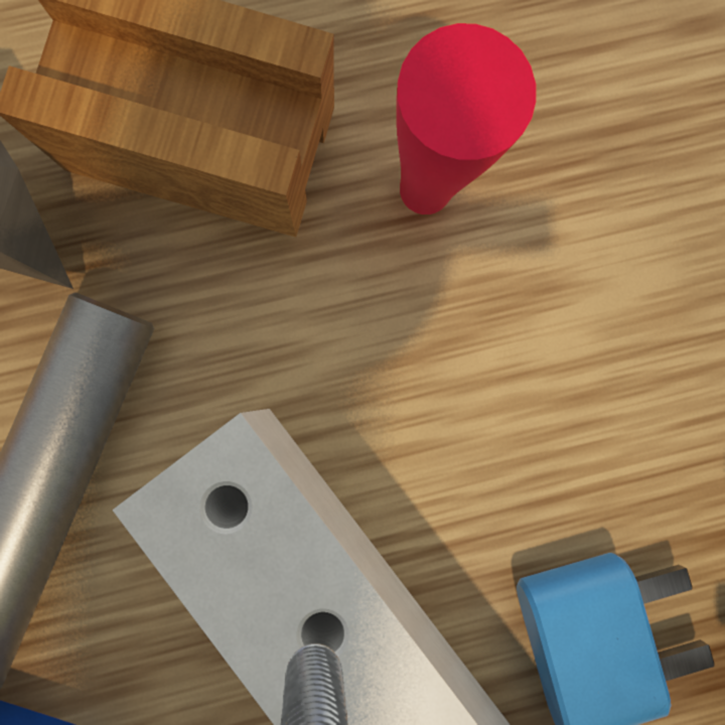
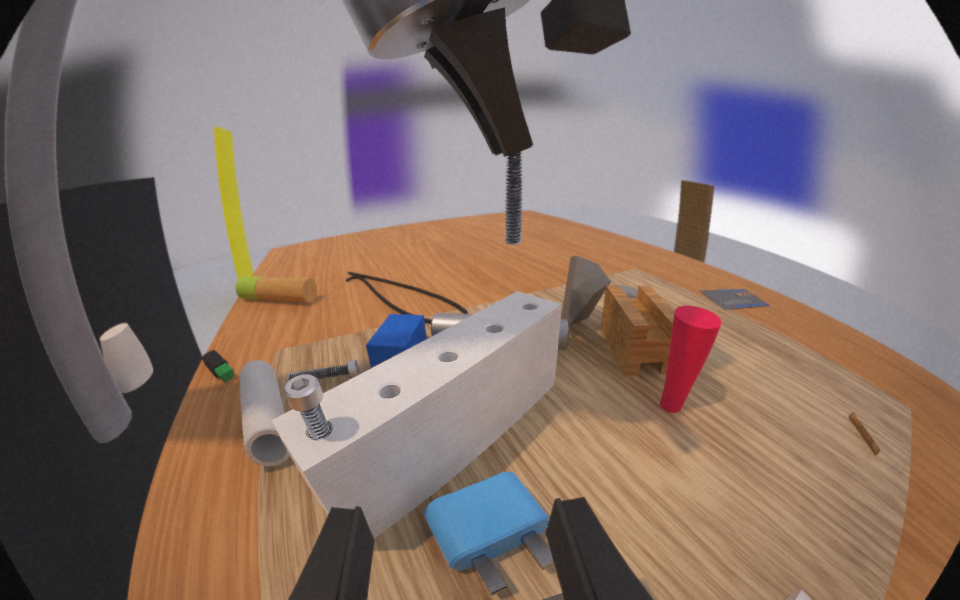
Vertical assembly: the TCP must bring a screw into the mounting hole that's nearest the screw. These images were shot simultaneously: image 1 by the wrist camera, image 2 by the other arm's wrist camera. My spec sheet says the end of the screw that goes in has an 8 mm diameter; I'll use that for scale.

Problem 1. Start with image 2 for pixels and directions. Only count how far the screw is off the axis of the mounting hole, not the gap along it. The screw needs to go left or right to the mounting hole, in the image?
Left
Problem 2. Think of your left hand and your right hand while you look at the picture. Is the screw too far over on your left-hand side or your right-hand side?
It's too far over on the right-hand side.
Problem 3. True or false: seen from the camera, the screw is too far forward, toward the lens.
False
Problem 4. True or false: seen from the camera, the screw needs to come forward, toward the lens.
True
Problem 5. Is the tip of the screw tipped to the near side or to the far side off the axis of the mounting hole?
far side
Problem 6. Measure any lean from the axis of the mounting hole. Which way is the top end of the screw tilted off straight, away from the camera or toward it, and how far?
Toward the camera, 1.6 degrees
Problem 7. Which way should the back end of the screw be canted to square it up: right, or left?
It should be canted left.
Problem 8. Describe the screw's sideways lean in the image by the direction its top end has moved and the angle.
Right, 1.5°
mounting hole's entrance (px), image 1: (322, 635)
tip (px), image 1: (314, 671)
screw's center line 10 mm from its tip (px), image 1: (314, 702)
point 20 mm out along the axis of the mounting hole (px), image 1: (320, 676)
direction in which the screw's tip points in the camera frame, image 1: [-0.07, 0.07, 0.99]
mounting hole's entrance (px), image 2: (493, 327)
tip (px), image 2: (513, 242)
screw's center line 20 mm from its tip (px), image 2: (513, 200)
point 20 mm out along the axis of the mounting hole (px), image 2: (493, 291)
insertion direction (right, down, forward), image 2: [0.03, 0.91, 0.41]
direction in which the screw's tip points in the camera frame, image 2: [0.01, 0.90, 0.43]
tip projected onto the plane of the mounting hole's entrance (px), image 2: (512, 324)
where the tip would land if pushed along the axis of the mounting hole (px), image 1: (321, 585)
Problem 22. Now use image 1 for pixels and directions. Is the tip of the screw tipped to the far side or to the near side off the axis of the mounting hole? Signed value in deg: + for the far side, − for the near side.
1.2
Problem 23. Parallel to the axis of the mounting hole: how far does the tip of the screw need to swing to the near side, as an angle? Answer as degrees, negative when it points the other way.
1.2
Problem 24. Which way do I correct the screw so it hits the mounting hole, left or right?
right
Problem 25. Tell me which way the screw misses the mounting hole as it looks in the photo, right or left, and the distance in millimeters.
Left, 1.0 millimeters
